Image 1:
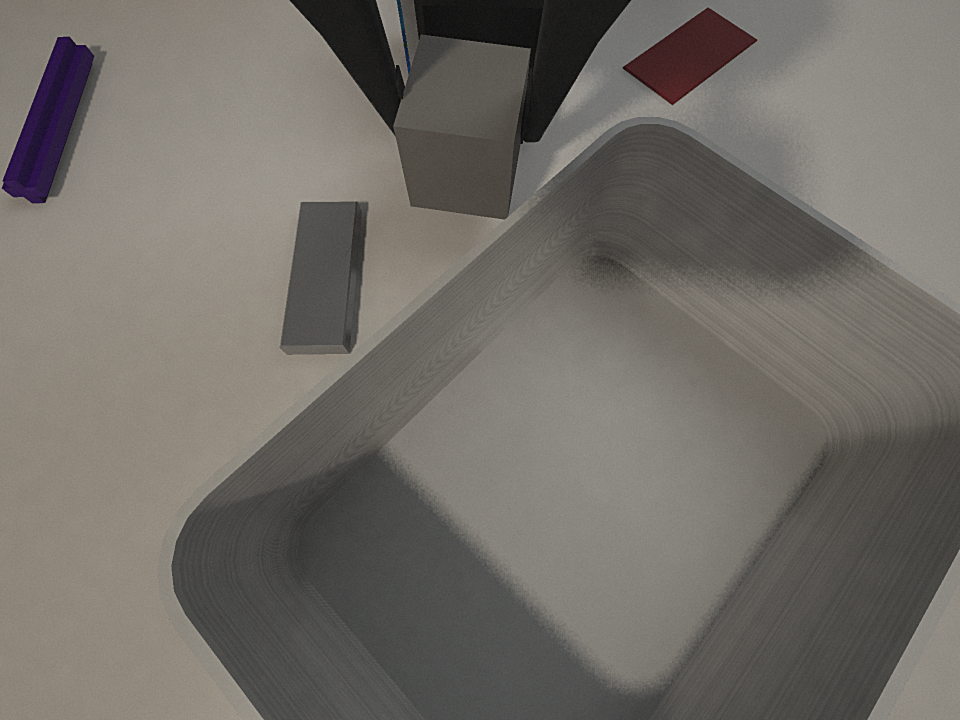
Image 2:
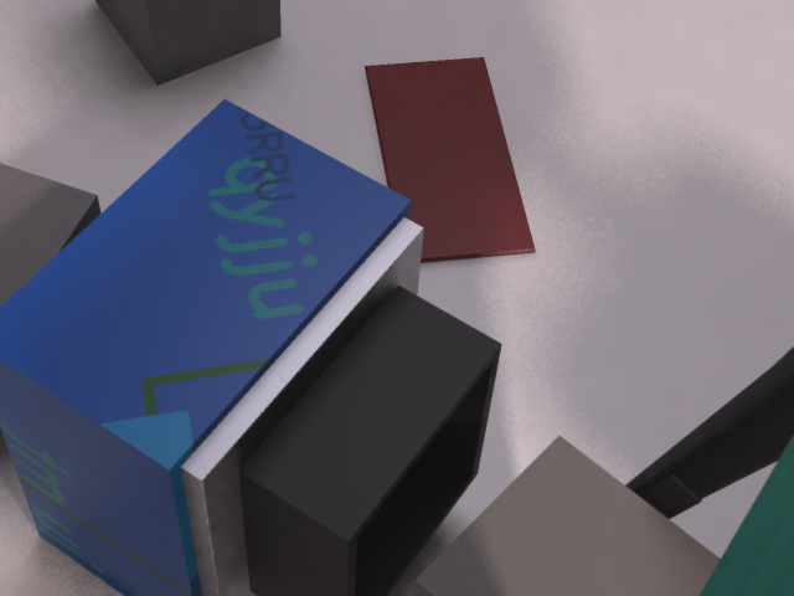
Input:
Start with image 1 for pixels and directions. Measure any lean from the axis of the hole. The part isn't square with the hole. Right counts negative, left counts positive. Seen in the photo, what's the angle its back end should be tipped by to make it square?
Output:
-8°

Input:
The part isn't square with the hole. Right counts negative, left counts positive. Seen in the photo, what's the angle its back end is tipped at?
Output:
8°

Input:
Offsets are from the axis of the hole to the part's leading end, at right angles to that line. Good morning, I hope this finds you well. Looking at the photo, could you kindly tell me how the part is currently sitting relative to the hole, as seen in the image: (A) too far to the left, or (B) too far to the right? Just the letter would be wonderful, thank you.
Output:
A

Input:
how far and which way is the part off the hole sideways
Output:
2 mm left

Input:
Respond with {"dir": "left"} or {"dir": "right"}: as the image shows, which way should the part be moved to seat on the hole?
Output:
{"dir": "right"}
